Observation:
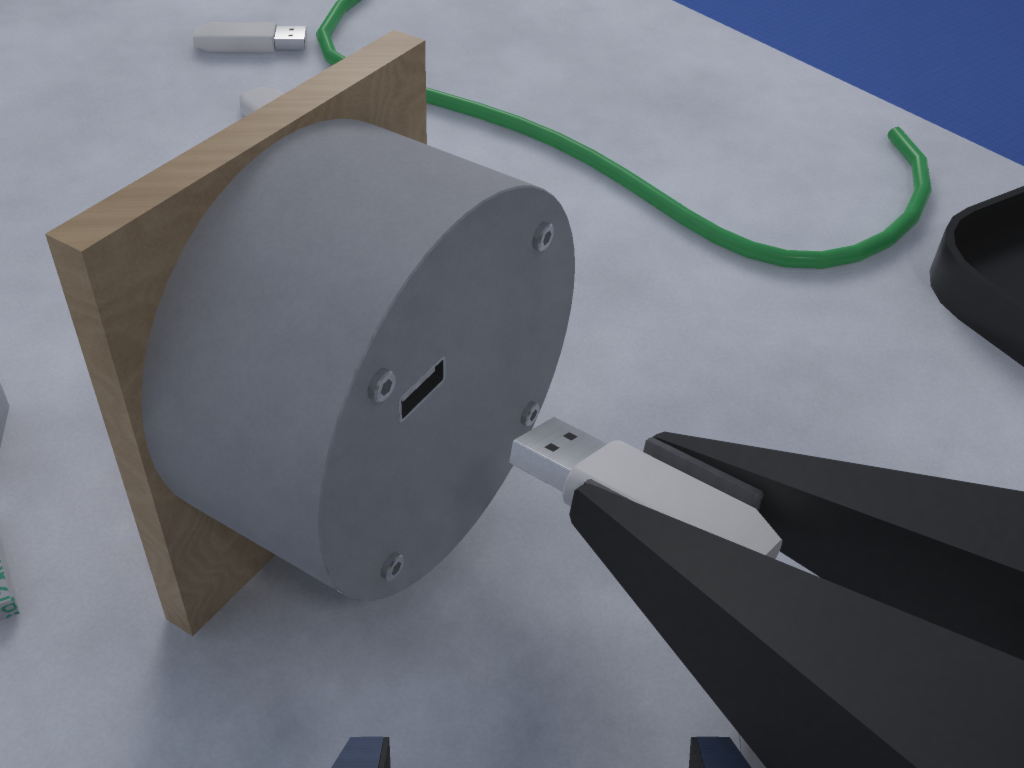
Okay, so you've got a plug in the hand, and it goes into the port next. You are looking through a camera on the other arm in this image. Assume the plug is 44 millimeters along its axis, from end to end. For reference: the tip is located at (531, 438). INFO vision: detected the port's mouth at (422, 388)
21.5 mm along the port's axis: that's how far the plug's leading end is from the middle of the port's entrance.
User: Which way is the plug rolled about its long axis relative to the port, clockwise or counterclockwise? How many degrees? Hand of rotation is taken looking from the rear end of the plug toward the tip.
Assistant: 15° clockwise
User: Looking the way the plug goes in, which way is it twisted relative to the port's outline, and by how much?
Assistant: Clockwise, 15°
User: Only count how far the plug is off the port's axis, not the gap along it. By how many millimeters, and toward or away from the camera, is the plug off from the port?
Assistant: 1.1 mm away from the camera.
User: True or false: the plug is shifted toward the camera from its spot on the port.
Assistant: False
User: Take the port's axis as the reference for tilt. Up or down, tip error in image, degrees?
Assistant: Up 2°
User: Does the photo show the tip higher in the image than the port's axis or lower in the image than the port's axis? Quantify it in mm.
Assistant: 0.3 mm higher
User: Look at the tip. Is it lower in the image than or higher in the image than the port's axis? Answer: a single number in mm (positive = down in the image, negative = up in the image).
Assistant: -0.3
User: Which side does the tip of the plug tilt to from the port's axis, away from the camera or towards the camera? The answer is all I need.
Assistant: away
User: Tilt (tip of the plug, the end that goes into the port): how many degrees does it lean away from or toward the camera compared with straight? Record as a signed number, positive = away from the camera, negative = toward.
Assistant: 7°
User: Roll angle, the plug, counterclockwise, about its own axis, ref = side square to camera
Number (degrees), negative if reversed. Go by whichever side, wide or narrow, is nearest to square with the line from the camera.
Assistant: 35
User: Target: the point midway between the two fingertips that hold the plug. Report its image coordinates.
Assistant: (614, 472)
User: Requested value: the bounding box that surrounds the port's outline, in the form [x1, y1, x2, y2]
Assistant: [400, 358, 443, 419]
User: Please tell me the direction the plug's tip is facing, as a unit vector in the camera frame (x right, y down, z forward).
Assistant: [-0.79, -0.40, 0.47]
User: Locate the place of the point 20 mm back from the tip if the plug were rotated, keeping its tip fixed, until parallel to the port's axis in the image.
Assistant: (637, 489)
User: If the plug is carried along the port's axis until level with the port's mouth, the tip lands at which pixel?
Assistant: (426, 388)
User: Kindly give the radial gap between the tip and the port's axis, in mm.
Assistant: 1.2
